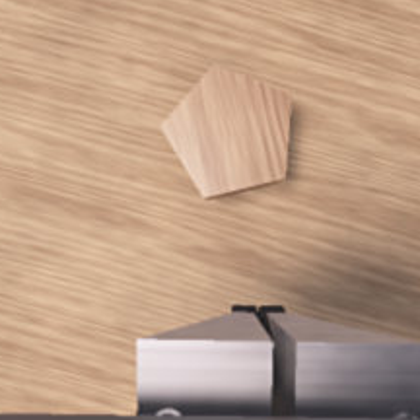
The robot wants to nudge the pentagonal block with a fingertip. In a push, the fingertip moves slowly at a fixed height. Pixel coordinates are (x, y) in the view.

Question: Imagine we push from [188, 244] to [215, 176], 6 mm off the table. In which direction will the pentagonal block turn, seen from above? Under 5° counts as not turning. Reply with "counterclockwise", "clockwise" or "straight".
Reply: straight

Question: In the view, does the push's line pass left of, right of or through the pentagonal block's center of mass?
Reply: Through it

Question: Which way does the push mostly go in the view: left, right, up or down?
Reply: up
